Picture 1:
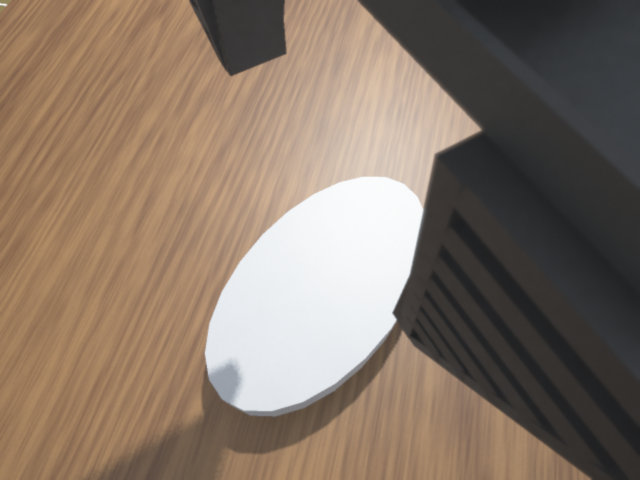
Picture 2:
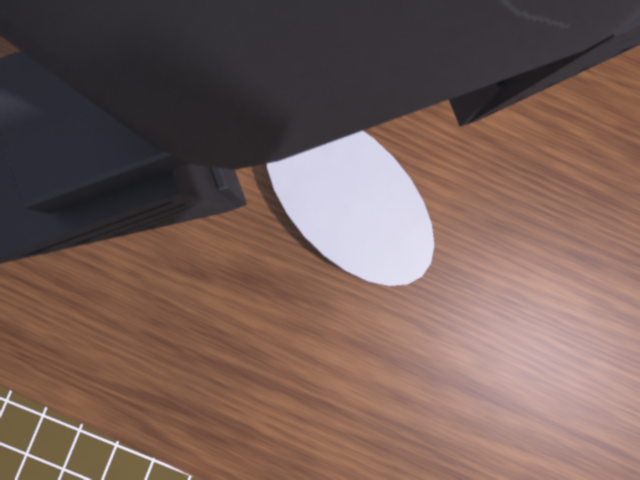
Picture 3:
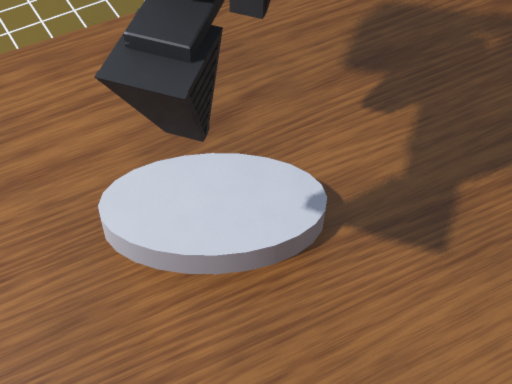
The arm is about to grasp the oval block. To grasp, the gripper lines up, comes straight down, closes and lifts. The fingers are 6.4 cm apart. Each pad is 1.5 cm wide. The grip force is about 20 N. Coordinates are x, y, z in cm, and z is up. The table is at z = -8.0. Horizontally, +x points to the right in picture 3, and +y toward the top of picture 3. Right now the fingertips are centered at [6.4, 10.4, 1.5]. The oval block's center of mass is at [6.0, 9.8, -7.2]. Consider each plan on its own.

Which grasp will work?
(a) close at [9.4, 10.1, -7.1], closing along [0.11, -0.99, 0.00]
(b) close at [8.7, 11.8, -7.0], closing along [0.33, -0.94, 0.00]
(a)

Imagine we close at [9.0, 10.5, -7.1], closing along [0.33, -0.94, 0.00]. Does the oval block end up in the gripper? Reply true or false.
true

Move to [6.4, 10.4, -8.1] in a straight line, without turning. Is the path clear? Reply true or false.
false
